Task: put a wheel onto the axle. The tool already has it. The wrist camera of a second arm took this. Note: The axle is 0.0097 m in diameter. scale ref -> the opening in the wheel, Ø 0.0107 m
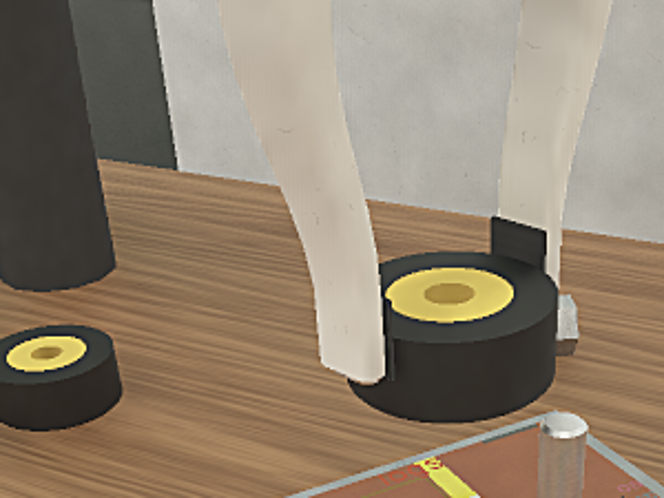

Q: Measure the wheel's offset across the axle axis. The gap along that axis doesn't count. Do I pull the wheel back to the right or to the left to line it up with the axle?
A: right
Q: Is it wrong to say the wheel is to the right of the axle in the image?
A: Yes
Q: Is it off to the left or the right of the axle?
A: left
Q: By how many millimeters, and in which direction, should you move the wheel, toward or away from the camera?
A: 14.9 mm toward the camera
